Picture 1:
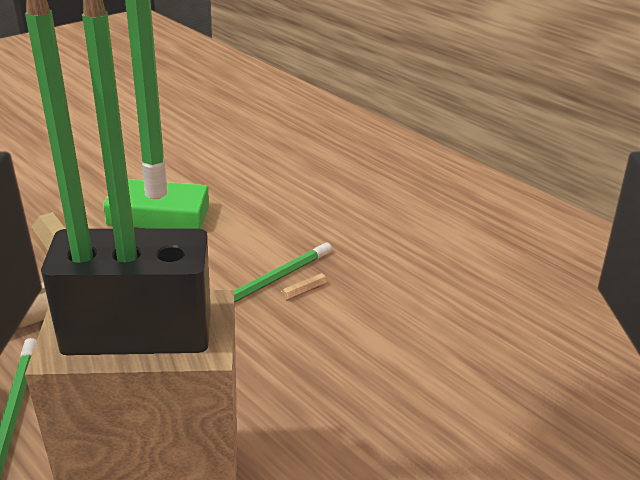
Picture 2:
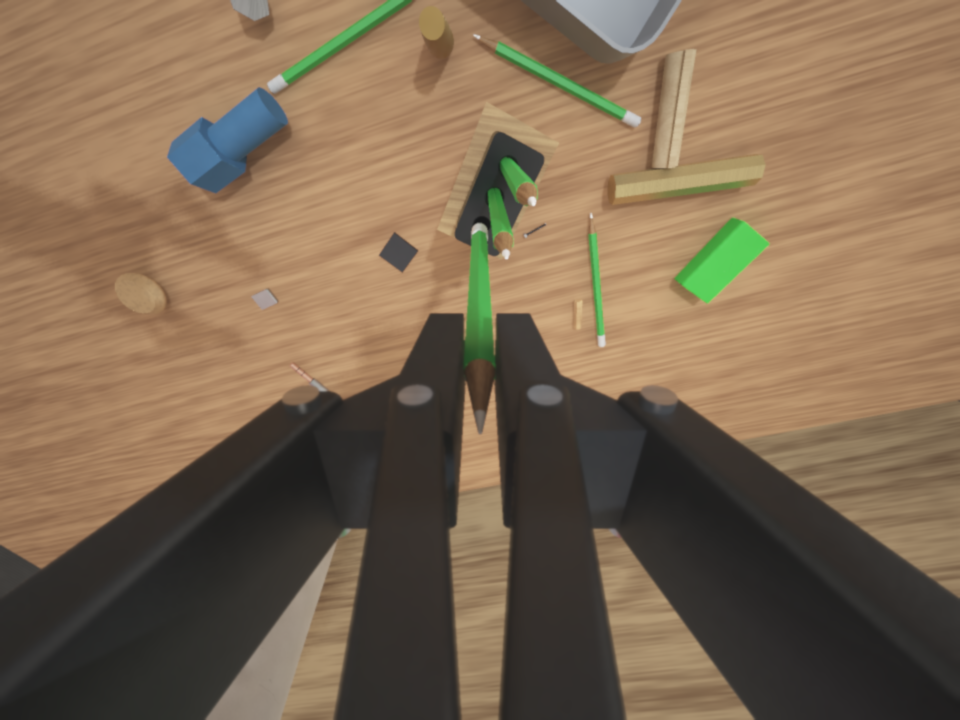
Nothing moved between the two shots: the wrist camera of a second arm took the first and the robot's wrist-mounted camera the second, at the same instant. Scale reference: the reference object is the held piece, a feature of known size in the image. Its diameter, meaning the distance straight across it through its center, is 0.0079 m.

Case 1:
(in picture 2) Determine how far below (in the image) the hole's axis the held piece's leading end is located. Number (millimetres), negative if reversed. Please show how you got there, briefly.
Leading end at [479, 231], hole at [481, 226]
Gap along the axis ≈ 28.2 mm
Pushed straight in, it lands at [479, 219]
Its miss has a component of 6.9 px up in the image
Scale that way ≈ 1.82 px/mm
Offset = 6.9 / 1.82 = 3.8 mm
Answer: -3.8
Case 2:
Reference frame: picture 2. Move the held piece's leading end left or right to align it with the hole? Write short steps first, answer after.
Leading end at [479, 231], hole at [481, 226]
Gap along the axis ≈ 28.2 mm
Pushed straight in, it lands at [479, 219]
Its miss has a component of 2.3 px left
Scale that way ≈ 1.75 px/mm
Offset = 2.3 / 1.75 = 1.3 mm
Answer: Right
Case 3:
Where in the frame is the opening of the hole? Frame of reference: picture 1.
[170, 253]
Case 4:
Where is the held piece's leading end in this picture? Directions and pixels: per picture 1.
[156, 195]
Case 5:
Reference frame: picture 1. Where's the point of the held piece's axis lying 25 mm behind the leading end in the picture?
[150, 132]
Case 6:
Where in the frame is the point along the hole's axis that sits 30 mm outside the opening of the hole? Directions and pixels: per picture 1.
[165, 186]
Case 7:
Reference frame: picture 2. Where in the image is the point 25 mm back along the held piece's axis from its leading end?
[479, 244]
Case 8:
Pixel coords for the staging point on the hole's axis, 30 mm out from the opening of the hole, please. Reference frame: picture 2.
[482, 239]
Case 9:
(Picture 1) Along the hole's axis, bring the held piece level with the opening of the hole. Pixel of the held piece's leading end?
[162, 257]
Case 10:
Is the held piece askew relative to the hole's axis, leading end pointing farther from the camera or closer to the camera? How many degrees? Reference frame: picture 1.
0°
